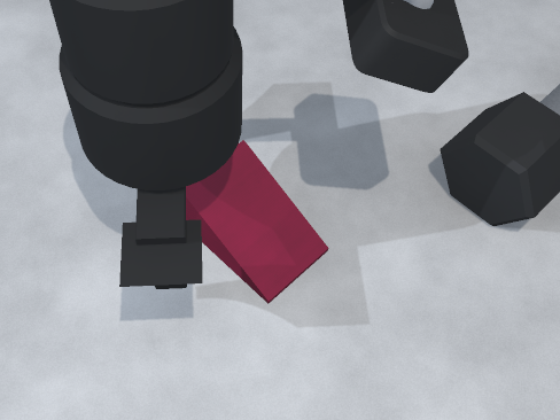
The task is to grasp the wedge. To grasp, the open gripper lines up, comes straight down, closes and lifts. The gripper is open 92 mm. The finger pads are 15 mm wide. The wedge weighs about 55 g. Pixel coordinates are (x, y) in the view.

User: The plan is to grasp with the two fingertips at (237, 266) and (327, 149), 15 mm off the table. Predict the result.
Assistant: It's held firmly, and lifts cleanly.
